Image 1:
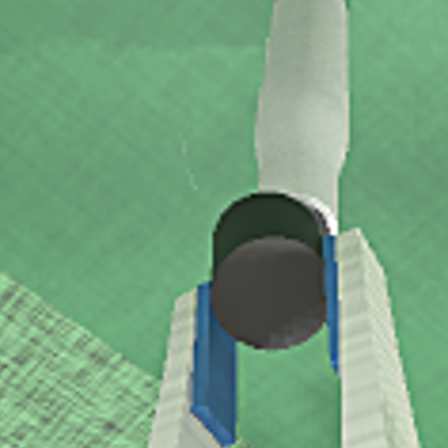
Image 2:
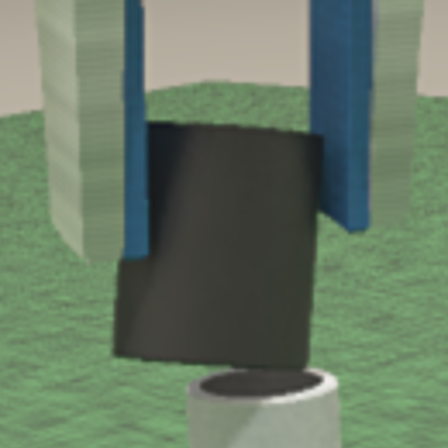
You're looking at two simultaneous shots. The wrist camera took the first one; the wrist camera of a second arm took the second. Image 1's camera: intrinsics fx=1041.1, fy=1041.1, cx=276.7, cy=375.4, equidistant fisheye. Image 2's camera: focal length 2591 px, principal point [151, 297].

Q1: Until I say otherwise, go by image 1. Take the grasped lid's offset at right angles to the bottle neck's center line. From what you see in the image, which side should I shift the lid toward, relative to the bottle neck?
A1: The right

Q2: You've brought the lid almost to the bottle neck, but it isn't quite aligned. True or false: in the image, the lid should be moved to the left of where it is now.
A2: False

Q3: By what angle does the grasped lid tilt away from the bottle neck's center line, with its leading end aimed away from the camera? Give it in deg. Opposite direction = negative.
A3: 13

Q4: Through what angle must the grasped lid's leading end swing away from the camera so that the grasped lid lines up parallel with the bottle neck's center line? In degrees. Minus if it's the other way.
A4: -13

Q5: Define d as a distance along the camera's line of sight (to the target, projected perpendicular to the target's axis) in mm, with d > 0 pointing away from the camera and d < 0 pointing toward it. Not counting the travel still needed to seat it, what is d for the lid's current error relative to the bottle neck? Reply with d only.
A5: 1
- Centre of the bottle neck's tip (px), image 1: [295, 231]
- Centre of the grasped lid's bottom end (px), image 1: [267, 243]
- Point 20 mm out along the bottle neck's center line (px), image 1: [289, 310]
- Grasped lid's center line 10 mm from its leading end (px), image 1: [270, 268]
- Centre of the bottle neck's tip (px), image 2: [261, 382]
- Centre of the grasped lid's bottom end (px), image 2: [209, 363]
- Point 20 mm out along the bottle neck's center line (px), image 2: [248, 144]
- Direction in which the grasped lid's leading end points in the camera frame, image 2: [-0.07, 1.00, 0.01]
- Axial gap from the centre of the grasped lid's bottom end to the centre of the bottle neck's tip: 2 mm
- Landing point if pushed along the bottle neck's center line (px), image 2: [210, 387]
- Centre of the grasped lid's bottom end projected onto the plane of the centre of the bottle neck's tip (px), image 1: [267, 235]
